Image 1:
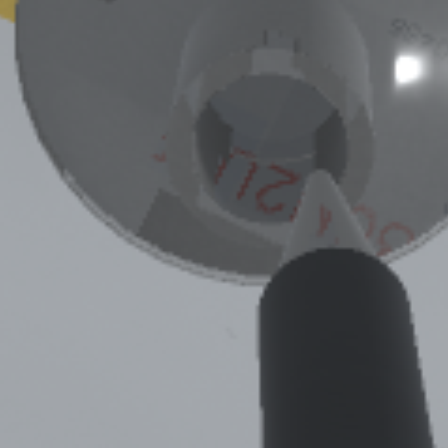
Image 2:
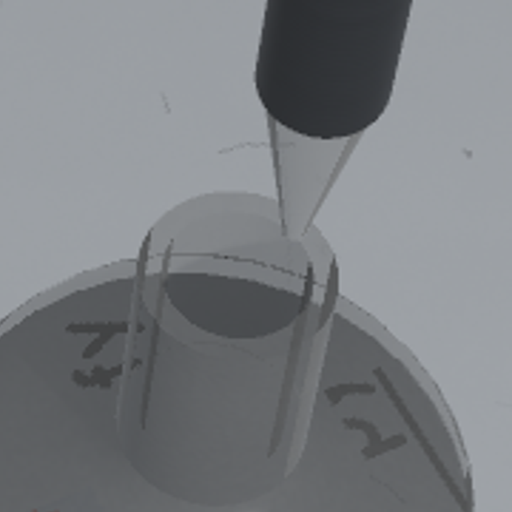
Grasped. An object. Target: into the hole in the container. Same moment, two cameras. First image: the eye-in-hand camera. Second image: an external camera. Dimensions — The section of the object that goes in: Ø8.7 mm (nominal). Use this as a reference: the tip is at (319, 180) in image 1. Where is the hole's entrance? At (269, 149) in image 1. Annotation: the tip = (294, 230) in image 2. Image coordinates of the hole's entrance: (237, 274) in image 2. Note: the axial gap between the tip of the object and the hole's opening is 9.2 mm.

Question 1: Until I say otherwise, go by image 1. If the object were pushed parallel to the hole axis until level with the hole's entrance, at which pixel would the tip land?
(319, 143)

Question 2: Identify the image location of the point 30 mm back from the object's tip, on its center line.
(339, 368)

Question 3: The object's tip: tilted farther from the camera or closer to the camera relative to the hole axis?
Closer

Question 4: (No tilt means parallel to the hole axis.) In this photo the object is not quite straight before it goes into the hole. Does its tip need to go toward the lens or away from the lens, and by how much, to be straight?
Away from the lens, 4.8°

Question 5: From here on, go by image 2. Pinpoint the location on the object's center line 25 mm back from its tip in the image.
(326, 63)

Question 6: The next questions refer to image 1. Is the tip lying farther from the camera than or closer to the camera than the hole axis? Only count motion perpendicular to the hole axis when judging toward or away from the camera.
Closer

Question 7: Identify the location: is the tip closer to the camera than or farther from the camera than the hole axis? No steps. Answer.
Closer

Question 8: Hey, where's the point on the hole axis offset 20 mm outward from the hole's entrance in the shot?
(264, 235)

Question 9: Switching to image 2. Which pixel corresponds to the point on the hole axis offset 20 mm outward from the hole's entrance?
(263, 128)

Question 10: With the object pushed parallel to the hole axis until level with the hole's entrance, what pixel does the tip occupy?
(281, 295)

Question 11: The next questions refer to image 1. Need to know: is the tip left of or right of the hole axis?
Right

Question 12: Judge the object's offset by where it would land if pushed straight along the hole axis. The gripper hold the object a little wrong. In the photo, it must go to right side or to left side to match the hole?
Left side

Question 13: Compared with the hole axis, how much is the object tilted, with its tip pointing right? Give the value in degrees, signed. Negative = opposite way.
-2.4

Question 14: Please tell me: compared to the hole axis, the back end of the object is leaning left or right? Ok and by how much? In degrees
Right, 2.4°

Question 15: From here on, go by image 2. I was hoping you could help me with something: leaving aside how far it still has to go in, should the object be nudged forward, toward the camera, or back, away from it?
back

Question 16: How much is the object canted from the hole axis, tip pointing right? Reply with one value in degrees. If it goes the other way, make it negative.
0.1
